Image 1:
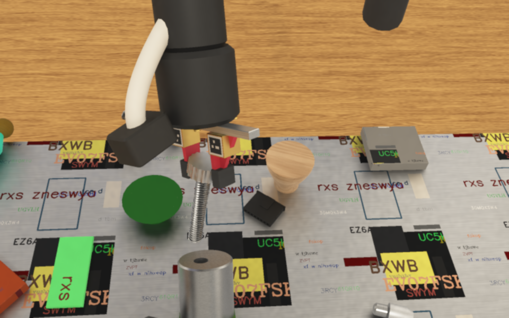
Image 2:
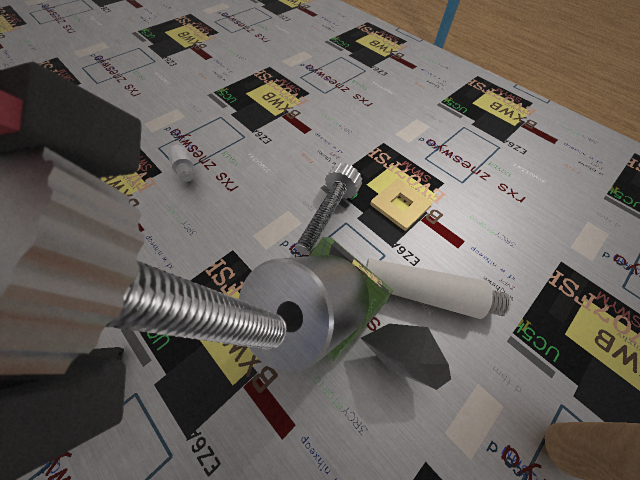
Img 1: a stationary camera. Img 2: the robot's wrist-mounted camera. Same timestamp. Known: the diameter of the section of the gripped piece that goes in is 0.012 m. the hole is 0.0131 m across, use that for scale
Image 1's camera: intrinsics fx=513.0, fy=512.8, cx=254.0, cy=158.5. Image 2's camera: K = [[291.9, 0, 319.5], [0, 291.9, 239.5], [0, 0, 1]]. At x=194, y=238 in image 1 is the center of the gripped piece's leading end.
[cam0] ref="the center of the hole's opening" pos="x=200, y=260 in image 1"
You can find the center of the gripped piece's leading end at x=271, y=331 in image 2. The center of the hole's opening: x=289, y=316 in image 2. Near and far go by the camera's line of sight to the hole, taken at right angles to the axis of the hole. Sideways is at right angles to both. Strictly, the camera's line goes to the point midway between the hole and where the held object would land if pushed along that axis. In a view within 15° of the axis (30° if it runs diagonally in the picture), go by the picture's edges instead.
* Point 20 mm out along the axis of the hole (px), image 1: x=200, y=238
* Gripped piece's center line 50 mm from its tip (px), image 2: x=157, y=301
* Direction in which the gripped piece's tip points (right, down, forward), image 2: [0.30, 0.39, 0.87]
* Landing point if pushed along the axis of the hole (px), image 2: x=301, y=317
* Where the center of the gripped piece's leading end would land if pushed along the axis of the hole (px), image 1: x=195, y=262
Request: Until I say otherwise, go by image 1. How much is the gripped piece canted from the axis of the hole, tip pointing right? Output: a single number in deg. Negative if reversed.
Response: -8.6
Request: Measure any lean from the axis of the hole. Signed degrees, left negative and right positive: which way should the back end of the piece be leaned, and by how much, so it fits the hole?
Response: -8.6°
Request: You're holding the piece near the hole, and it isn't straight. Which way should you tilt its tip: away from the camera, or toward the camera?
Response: toward
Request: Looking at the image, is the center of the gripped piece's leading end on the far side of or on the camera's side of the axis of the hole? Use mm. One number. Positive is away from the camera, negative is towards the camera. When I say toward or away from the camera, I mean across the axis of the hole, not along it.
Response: -3.9
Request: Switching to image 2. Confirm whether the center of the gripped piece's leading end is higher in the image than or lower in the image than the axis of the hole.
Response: Lower
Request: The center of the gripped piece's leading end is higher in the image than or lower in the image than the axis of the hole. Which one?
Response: Lower
